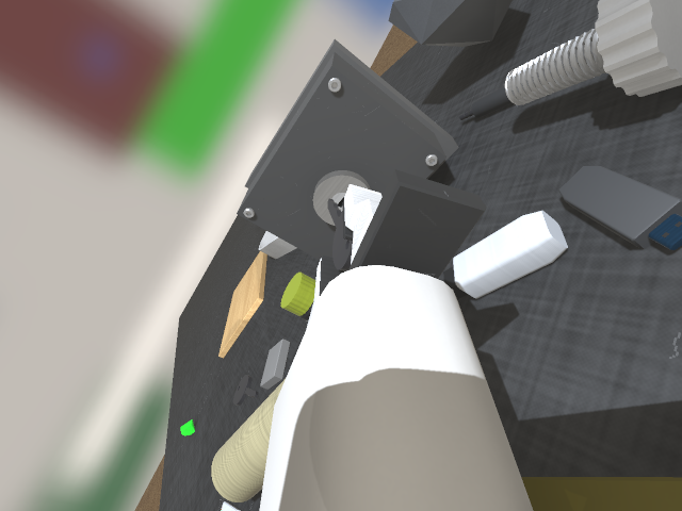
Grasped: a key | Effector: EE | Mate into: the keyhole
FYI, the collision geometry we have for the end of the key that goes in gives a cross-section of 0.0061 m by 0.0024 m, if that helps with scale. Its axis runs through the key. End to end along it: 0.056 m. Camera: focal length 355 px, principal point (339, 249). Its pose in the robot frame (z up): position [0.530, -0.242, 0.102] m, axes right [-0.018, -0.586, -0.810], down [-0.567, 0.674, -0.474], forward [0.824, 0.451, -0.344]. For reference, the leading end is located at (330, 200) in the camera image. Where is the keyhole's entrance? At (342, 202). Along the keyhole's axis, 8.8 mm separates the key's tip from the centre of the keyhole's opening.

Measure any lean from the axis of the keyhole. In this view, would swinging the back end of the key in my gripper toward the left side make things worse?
No
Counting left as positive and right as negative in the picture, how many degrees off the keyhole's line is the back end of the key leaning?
-11.2°
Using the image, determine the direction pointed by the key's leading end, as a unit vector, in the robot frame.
[0.98, 0.19, 0.06]
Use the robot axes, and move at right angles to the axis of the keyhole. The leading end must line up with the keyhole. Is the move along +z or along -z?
-z
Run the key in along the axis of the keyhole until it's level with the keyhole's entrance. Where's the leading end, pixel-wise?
(331, 192)
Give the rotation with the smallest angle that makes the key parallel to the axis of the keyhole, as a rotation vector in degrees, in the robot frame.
[0, 4, -15]
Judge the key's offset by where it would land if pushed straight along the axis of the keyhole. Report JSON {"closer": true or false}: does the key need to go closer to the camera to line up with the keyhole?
{"closer": false}
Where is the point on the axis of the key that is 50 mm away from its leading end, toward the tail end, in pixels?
(350, 244)
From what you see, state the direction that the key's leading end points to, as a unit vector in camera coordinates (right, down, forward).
[-0.18, -0.46, 0.87]
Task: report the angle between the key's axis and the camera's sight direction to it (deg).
21.8°
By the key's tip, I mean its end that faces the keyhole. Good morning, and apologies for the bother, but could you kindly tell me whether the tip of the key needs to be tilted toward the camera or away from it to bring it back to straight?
Toward
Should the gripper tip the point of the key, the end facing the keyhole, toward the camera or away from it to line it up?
Toward the camera
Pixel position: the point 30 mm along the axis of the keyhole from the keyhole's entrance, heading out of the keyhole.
(341, 234)
